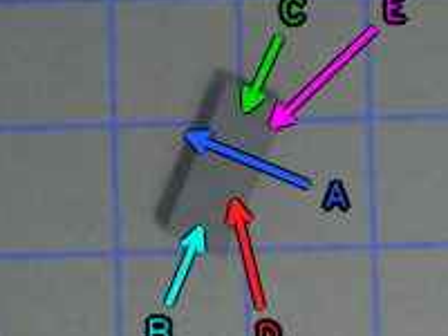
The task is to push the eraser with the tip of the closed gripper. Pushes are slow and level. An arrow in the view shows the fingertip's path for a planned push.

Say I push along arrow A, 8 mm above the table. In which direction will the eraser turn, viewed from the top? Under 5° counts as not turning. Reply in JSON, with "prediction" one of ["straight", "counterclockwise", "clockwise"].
{"prediction": "counterclockwise"}
